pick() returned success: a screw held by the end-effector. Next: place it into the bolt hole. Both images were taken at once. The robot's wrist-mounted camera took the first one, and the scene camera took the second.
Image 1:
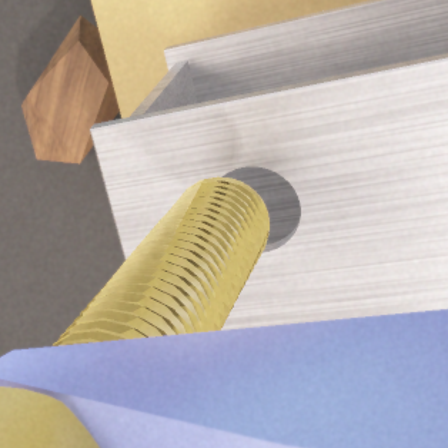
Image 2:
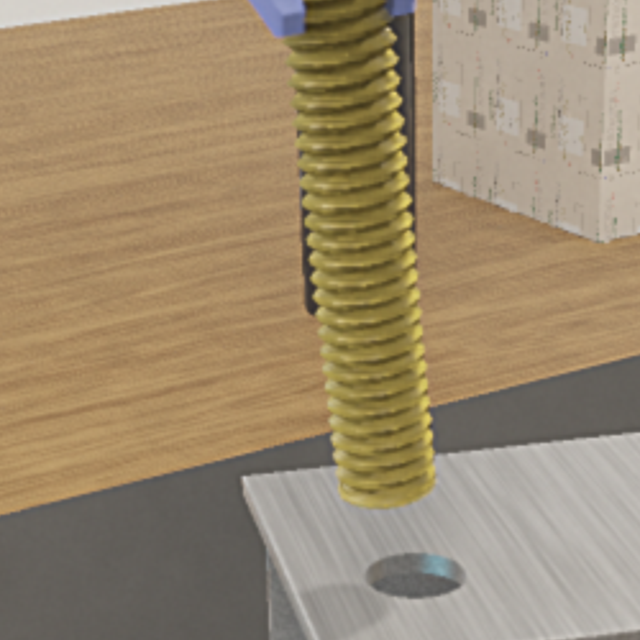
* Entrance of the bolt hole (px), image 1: (253, 210)
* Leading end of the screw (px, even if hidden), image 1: (222, 222)
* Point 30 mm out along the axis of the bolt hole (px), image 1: (223, 283)
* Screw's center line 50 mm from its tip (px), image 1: (139, 344)
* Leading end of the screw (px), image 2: (387, 488)
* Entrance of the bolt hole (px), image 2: (415, 575)
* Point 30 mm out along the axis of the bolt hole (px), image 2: (415, 401)
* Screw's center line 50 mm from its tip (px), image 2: (354, 178)
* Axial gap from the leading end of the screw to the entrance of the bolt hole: 16.5 mm
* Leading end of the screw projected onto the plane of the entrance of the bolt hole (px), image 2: (388, 582)
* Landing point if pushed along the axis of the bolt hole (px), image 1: (238, 186)
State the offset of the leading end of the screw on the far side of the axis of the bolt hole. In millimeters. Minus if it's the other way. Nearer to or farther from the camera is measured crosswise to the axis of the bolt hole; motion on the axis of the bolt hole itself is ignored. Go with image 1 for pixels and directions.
-3.3
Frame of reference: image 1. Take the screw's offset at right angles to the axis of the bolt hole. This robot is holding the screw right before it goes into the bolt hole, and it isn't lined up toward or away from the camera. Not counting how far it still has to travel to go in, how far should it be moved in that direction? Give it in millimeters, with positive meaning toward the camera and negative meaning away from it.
-3.3 mm
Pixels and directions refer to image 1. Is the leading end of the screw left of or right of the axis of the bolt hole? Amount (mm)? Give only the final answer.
Left, 3.9 mm
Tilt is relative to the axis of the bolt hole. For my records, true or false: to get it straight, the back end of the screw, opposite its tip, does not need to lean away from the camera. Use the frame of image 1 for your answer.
False
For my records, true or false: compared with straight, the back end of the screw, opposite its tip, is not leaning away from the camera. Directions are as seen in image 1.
True
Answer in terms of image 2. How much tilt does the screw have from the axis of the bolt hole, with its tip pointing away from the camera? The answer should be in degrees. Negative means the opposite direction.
+2
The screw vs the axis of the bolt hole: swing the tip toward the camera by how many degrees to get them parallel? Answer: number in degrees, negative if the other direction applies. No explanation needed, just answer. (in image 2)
+2
